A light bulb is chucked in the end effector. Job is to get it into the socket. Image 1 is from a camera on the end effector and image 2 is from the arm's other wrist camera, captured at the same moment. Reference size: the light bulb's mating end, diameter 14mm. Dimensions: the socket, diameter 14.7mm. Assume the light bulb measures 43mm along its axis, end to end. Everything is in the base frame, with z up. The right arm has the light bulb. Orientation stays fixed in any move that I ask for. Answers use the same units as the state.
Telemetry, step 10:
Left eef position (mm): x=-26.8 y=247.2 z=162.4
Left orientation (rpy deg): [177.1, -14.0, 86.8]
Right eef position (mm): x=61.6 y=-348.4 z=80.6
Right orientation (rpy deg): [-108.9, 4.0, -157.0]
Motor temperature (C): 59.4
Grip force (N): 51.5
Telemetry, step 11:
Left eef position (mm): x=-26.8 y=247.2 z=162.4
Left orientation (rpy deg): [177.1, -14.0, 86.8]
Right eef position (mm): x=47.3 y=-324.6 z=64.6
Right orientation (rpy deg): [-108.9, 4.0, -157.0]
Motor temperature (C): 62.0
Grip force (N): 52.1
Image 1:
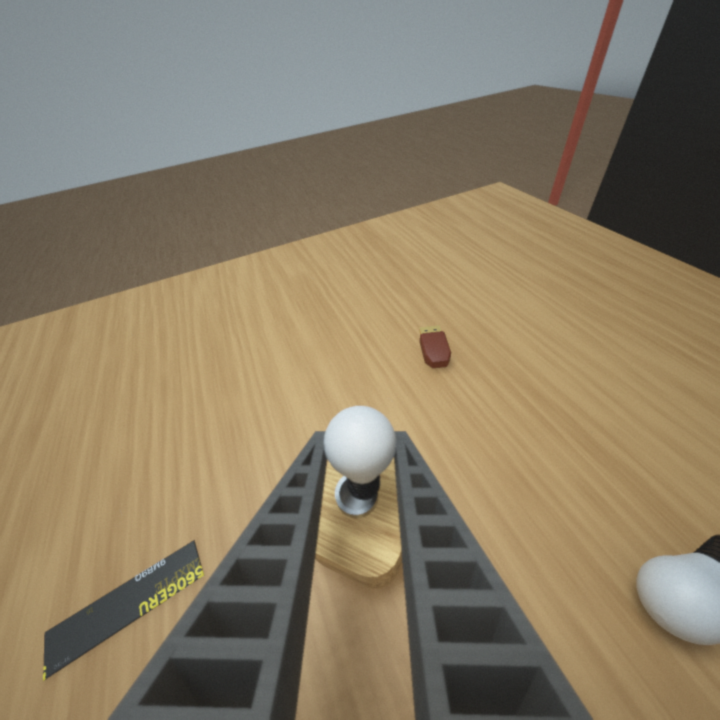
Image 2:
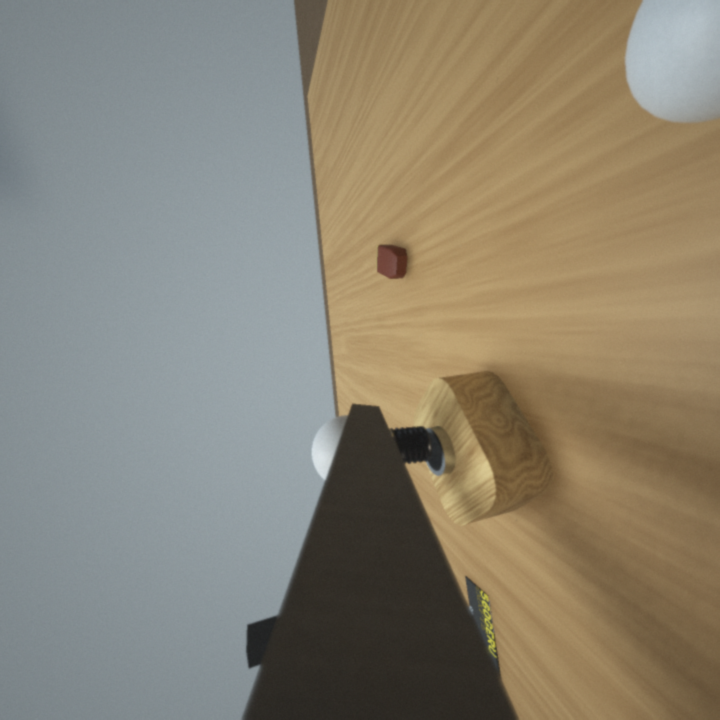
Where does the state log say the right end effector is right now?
x=47.3 y=-324.6 z=64.6

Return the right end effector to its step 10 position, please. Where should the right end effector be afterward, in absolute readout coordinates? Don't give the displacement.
x=61.6 y=-348.4 z=80.6
